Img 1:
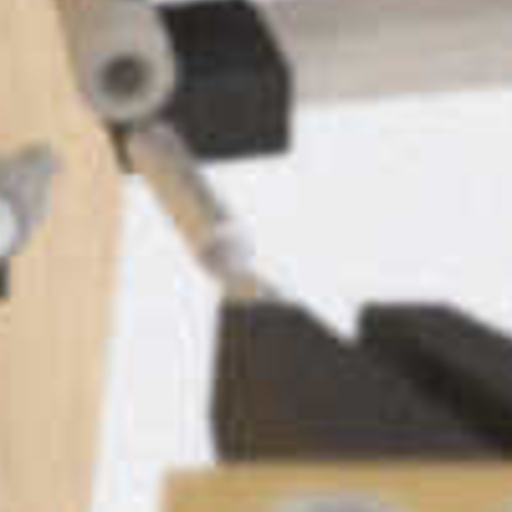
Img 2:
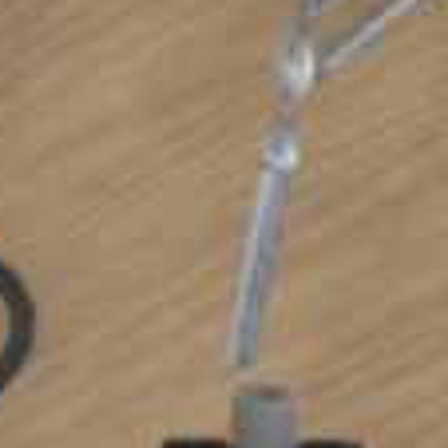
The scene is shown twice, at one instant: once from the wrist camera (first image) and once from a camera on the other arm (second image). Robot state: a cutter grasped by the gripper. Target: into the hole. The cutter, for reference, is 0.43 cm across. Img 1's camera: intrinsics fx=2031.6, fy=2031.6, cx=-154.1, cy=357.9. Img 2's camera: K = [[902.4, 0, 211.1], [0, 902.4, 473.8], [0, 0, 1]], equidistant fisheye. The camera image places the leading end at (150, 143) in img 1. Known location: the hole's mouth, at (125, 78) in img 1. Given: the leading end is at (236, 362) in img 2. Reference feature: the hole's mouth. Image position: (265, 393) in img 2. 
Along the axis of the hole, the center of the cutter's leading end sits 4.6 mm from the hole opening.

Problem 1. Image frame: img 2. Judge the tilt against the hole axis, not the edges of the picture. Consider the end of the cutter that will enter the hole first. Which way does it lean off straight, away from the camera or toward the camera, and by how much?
Away from the camera, 4°

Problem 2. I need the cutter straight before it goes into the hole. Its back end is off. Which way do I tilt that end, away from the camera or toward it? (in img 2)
Away from the camera.

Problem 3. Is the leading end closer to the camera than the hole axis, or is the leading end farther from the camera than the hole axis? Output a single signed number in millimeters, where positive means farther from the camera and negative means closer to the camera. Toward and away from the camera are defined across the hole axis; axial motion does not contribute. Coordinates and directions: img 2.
-1.5

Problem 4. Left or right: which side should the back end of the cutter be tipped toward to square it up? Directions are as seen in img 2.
Left

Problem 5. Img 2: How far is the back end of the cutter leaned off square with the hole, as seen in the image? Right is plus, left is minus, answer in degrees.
9°
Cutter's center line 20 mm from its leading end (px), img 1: (206, 227)
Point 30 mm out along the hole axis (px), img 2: (272, 163)
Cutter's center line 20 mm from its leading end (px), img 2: (266, 212)
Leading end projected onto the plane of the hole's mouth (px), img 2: (235, 396)
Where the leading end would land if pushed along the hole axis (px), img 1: (142, 118)
